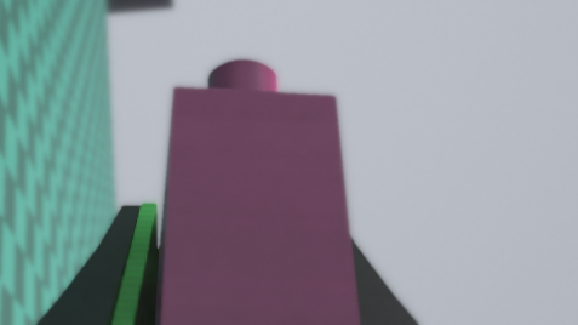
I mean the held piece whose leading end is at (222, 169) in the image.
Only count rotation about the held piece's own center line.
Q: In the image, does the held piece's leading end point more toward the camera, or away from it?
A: away
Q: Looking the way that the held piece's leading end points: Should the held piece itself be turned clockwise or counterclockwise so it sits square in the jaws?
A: counterclockwise
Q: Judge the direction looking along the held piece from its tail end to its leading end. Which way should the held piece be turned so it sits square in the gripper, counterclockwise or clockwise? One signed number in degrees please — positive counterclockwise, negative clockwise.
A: 6
